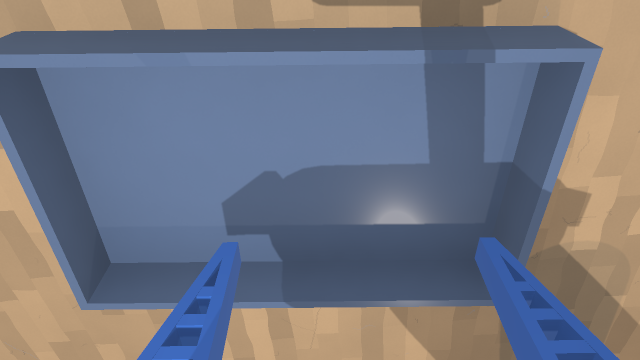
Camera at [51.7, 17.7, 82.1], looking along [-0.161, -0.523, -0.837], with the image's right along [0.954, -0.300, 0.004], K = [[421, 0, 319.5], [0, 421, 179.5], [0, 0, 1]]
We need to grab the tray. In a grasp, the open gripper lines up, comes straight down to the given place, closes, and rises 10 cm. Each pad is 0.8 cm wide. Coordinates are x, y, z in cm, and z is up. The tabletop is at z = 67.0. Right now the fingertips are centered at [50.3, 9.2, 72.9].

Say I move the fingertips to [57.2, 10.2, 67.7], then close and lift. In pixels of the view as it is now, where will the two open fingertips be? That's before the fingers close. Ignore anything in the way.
[430, 90] and [626, 86]

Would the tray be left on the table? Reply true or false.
false

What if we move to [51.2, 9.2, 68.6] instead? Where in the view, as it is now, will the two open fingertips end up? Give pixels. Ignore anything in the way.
[280, 168] and [466, 164]

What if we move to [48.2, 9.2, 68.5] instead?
[208, 187] and [388, 183]

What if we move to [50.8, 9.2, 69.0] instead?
[269, 176] and [459, 173]

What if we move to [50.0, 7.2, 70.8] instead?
[264, 254] and [457, 251]

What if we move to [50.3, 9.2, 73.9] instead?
[233, 278] and [489, 274]

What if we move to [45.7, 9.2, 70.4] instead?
[133, 233] and [326, 230]
